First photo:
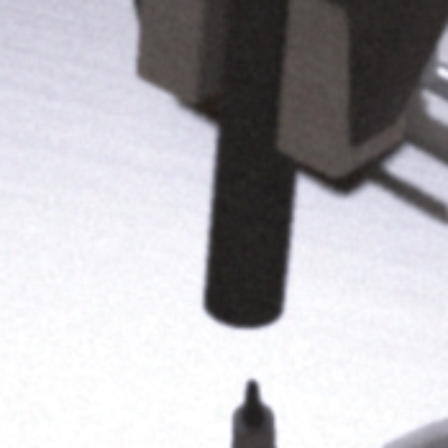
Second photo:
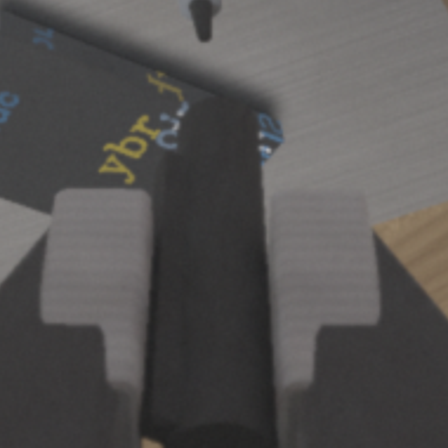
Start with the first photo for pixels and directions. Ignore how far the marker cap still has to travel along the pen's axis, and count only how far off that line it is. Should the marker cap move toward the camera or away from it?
away
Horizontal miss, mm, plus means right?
-1 mm
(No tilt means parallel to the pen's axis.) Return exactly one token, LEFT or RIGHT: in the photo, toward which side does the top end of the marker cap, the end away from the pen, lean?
RIGHT
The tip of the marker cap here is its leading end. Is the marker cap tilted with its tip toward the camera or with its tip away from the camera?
It's tilted 15° with its tip toward the camera.
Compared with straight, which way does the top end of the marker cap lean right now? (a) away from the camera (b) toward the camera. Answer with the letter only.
a
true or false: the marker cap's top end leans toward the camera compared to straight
false
